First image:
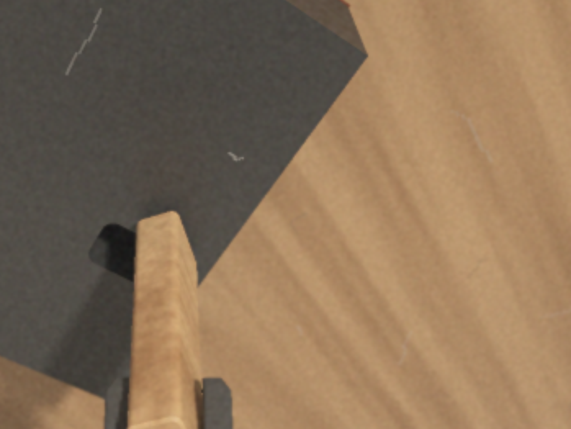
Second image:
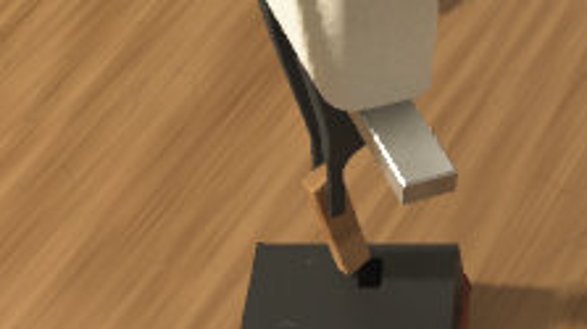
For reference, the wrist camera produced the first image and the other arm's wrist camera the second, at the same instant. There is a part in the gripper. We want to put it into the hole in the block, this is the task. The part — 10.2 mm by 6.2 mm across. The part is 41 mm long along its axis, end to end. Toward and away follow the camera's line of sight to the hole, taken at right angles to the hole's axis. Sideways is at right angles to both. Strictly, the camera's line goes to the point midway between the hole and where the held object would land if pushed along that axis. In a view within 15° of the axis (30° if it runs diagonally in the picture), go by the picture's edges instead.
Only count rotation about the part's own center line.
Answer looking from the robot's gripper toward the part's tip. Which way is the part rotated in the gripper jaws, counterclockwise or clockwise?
Counterclockwise
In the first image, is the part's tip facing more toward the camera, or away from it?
Away
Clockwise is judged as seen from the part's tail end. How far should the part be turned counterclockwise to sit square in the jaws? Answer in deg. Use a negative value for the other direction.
-18
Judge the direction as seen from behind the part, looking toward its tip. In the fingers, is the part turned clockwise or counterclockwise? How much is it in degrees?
Counterclockwise, 18°
